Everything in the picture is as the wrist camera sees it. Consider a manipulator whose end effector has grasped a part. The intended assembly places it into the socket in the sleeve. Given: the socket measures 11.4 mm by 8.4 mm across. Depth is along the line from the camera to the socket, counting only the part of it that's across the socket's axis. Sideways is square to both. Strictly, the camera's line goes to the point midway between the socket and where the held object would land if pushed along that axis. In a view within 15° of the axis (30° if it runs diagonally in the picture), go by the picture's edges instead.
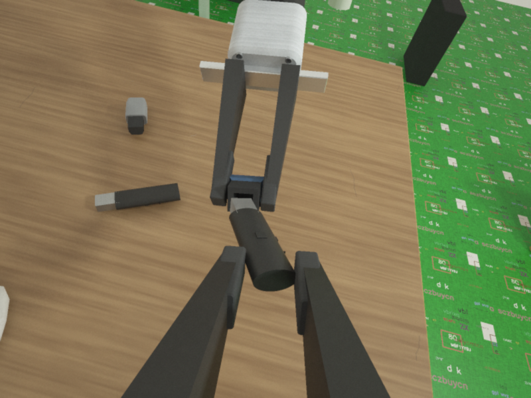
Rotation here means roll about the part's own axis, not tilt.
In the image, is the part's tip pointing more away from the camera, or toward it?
away
